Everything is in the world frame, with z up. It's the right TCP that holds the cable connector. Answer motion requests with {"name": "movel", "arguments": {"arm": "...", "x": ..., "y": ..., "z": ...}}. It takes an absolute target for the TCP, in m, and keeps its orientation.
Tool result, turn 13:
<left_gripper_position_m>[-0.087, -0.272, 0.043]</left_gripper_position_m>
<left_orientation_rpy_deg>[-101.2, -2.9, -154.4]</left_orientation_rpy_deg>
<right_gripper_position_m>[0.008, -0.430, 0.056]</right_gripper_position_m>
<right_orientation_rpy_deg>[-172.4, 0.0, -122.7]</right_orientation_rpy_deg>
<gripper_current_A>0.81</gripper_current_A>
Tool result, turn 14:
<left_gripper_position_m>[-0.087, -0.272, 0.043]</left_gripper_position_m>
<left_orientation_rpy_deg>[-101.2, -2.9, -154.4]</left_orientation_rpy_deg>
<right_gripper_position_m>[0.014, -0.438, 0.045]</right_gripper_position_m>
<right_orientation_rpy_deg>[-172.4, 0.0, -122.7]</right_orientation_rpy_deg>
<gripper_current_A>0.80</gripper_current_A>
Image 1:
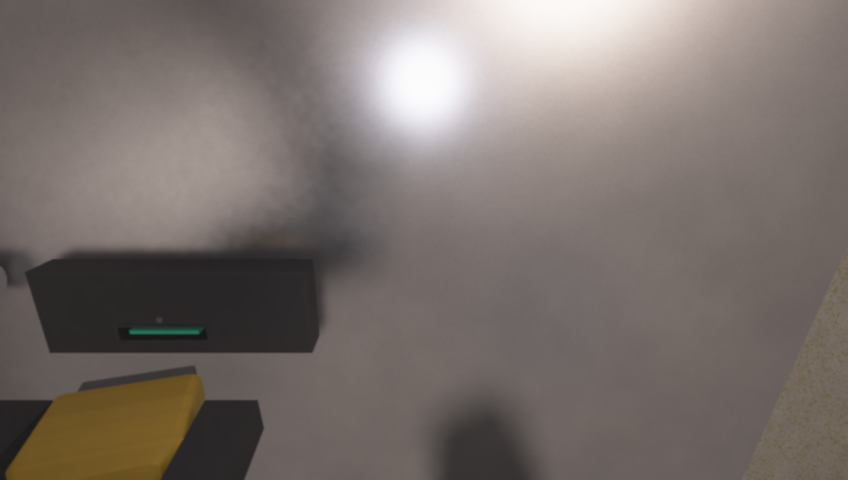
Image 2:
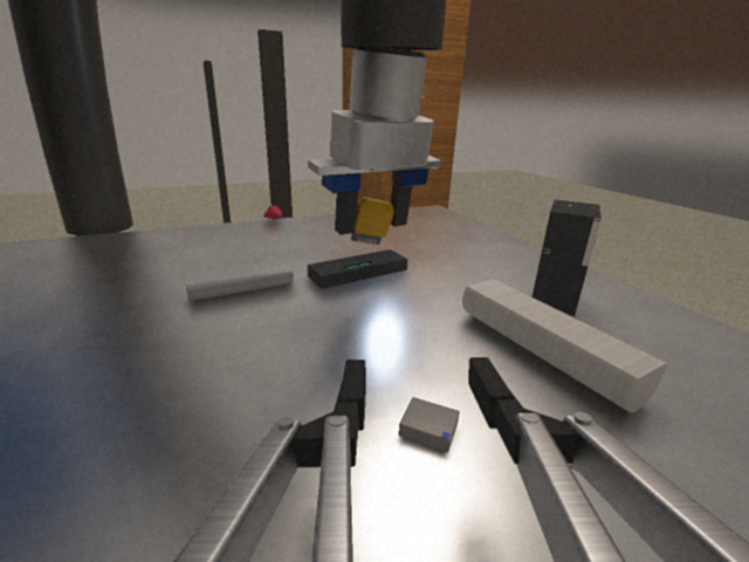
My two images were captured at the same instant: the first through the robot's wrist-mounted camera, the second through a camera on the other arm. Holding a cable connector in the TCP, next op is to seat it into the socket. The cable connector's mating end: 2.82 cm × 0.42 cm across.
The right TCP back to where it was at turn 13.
{"name": "movel", "arguments": {"arm": "right", "x": 0.008, "y": -0.430, "z": 0.056}}
